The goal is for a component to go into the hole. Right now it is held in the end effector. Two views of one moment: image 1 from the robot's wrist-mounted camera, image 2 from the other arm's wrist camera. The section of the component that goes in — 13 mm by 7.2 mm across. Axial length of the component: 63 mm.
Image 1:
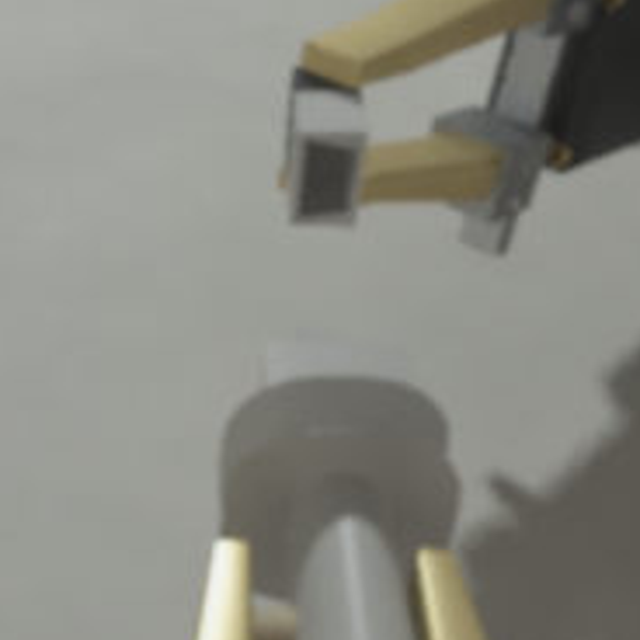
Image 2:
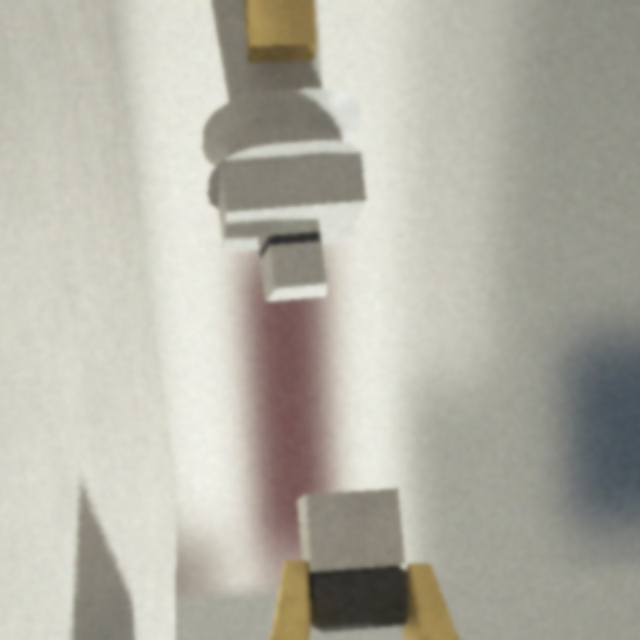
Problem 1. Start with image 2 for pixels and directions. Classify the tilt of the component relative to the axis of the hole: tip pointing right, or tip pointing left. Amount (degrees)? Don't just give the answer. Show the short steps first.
Tip at [298, 292]
30 mm back along its center line: [281, 149]
If it were straight, that would be at [286, 150]
The difference has a component of 4.3 px left
At about 4.91 px/mm, that's 4.3 / 4.91 = 0.9 mm
Its back end leans asin(0.9 / 30) = 2° that way, so its tip points right
=> Right, 2°
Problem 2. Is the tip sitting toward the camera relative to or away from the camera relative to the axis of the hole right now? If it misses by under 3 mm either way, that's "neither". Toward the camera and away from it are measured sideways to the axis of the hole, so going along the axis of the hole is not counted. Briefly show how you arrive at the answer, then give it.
Image 2: tip at [298, 292], hole at [346, 493]
Image 1: tip at [318, 357], hole at [327, 180]
Let g be the gap along the axis, d the offset away from image 2's camera, and s the offset to the right in image 2
s ≈ -6.0 mm
In image 2 it looks 41.6 mm out along the axis: 1.0 g - 0.08 d = 41.6
In image 1 it looks -4.1 mm across the axis (right is positive): -0.92 d + 0.38 s = -4.1
Solving: g = 41.8 mm, d = 2.0 mm
=> neither
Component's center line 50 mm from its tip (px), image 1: [348, 632]
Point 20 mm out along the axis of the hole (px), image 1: [334, 245]
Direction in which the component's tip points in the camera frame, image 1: [0.04, -0.70, 0.71]
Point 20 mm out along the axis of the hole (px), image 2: [337, 393]
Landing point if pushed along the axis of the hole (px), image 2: [315, 497]
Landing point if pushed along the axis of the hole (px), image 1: [306, 209]
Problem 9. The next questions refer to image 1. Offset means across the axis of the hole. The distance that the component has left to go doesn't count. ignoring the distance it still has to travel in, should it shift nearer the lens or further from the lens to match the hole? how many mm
nearer the lens, 4.9 mm
